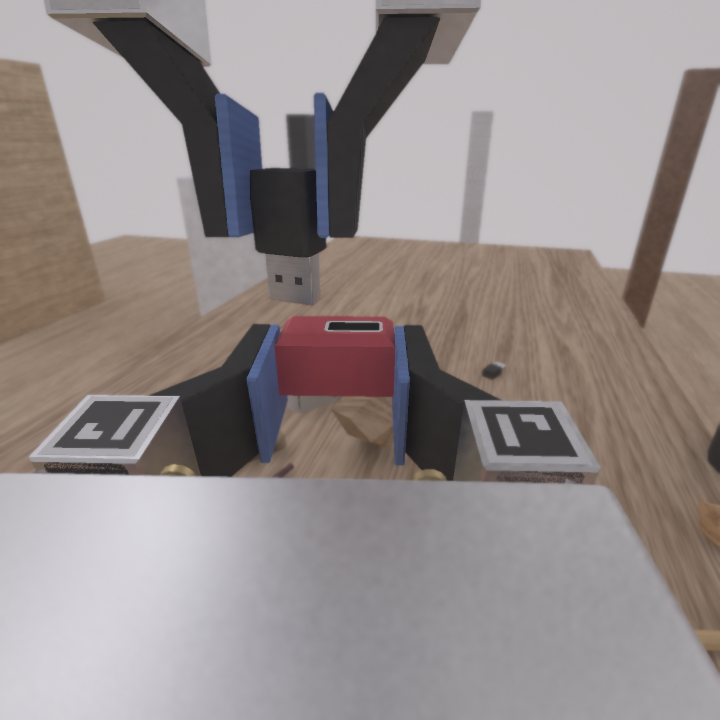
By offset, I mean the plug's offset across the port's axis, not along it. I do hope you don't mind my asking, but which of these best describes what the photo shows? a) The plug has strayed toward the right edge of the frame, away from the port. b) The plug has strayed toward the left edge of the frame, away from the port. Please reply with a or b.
b
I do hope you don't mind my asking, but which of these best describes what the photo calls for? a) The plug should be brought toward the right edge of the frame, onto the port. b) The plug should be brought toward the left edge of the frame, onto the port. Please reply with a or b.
a
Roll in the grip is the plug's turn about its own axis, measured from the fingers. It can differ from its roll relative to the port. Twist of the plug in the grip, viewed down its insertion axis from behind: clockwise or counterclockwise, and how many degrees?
Clockwise 21°
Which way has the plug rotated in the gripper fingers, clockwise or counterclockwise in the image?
Clockwise
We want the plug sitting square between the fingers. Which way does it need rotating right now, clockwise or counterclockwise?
It needs rotating counterclockwise, by 21°.
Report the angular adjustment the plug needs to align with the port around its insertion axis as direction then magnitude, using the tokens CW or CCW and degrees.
CCW 21
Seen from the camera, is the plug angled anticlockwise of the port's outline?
No
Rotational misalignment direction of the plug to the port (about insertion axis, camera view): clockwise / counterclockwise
clockwise
